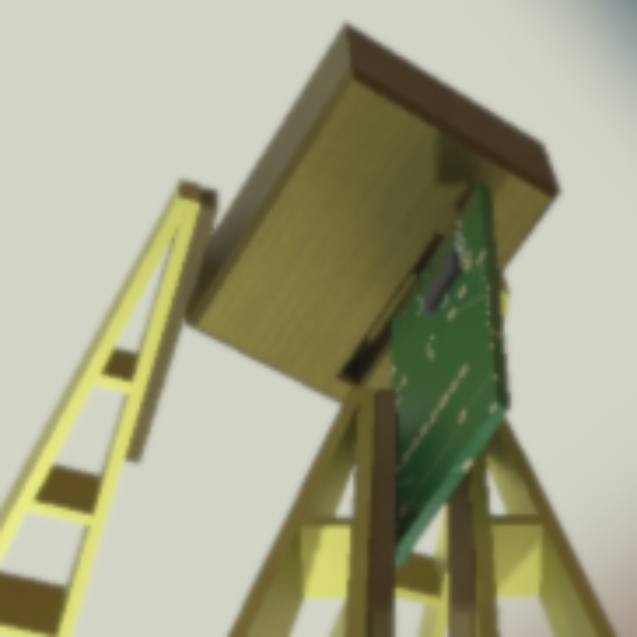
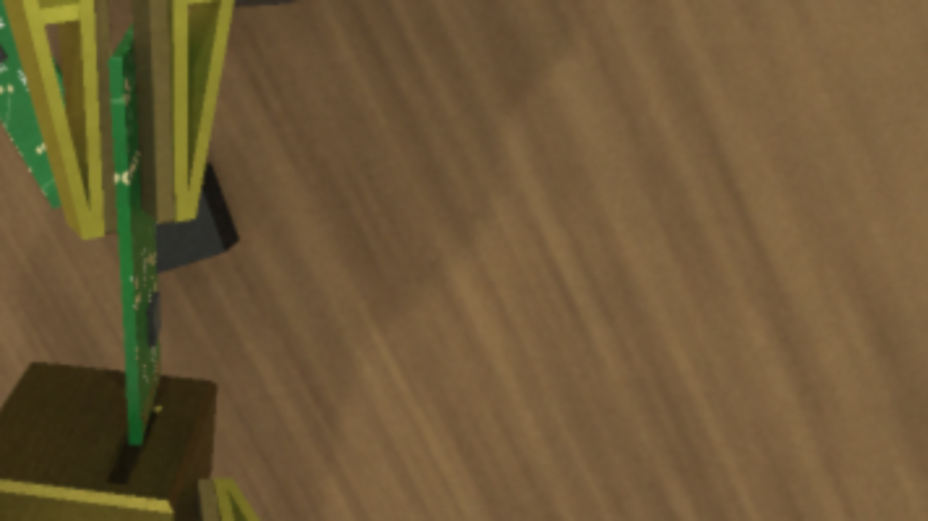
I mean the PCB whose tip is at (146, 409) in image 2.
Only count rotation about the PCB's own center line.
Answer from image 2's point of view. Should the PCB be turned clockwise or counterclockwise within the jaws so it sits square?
counterclockwise
